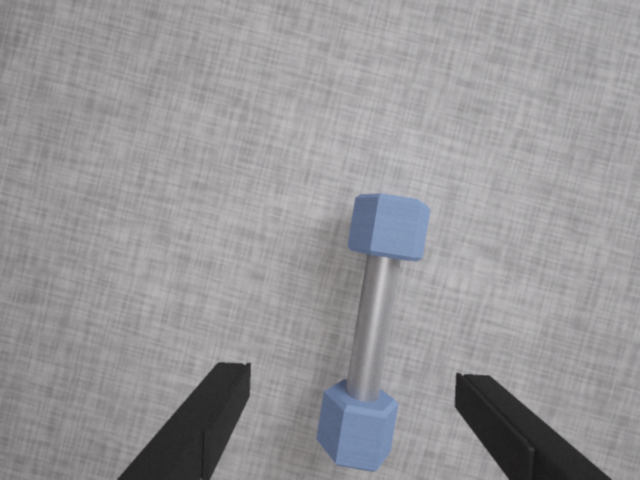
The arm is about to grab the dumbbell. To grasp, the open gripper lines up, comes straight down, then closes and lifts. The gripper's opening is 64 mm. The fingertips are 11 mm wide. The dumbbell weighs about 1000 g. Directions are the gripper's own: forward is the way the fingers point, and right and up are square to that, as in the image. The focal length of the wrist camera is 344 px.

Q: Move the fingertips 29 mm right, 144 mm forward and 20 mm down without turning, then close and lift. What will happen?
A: It's held firmly, and lifts cleanly.

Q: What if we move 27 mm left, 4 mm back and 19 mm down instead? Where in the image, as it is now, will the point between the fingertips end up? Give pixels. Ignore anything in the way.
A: (263, 446)

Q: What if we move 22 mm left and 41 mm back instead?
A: (255, 467)

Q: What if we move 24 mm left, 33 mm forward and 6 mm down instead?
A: (288, 361)
